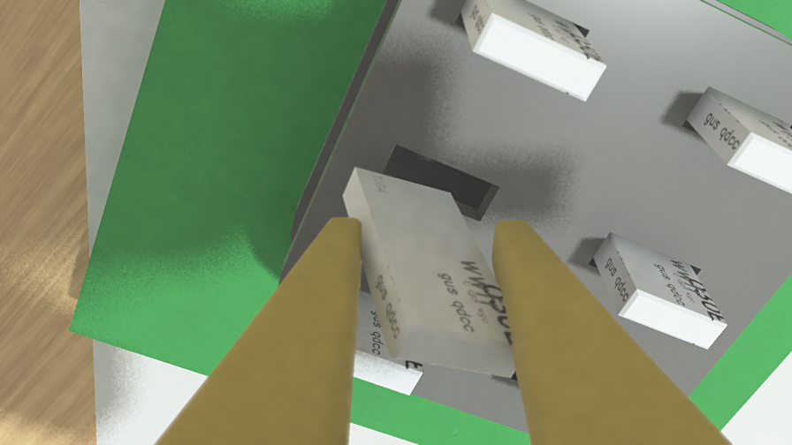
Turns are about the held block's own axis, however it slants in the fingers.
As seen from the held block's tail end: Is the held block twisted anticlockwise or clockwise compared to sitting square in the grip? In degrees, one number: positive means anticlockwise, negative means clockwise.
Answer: -22
